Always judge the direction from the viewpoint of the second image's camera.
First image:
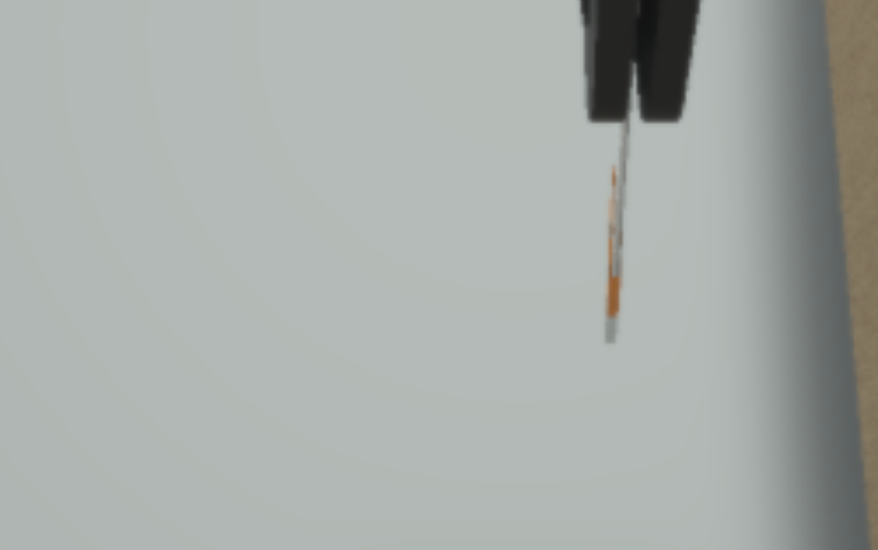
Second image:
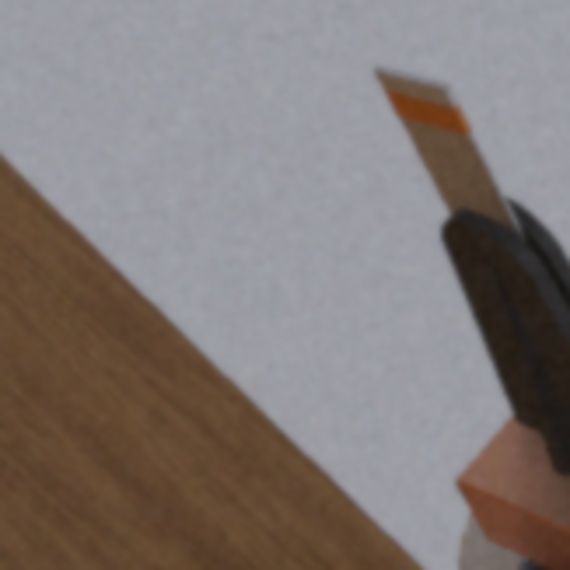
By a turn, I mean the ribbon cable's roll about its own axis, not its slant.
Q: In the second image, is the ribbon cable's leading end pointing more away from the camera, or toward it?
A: Toward

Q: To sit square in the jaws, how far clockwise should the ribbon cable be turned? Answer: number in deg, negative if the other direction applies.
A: 4
